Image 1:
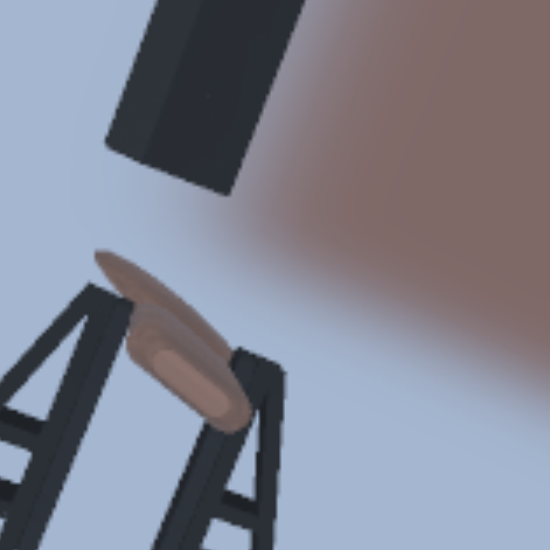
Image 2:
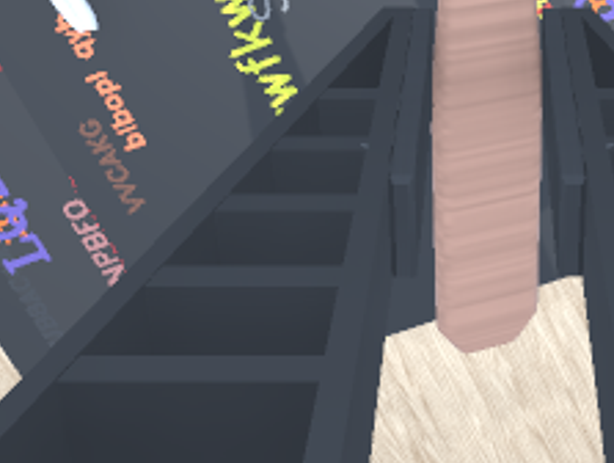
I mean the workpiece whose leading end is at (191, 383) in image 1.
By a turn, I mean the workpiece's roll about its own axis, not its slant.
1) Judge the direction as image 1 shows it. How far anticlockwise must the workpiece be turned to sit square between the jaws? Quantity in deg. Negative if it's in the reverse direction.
18.8
